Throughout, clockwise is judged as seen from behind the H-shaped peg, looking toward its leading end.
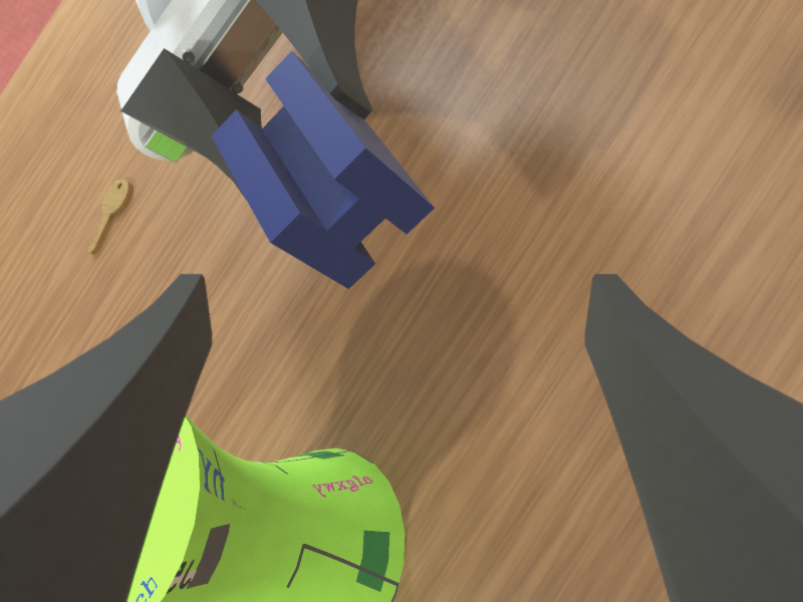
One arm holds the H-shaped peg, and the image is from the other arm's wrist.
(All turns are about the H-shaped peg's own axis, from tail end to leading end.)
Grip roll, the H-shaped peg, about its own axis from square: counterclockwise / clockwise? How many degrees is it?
7° counterclockwise

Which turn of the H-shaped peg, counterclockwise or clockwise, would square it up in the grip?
clockwise
